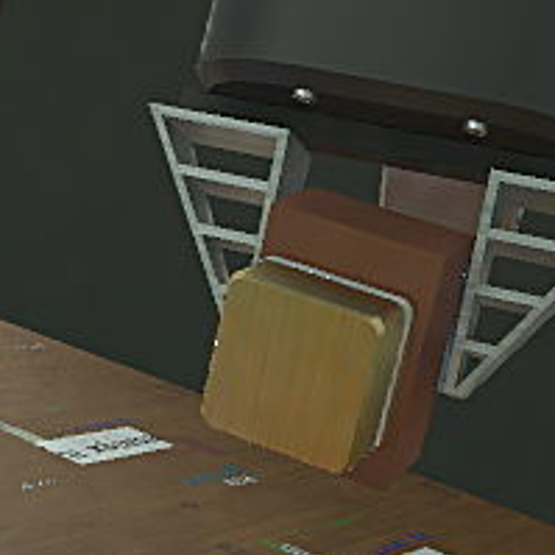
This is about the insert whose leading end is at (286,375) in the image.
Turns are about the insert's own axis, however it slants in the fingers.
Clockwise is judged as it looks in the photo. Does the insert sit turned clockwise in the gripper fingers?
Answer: Yes
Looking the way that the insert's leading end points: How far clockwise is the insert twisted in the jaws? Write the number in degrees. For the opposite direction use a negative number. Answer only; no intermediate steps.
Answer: -4
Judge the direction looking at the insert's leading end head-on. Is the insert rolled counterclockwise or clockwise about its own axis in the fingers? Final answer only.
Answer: Clockwise
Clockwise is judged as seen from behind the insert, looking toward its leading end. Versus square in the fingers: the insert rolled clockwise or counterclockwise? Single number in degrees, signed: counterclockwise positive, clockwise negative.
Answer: 4
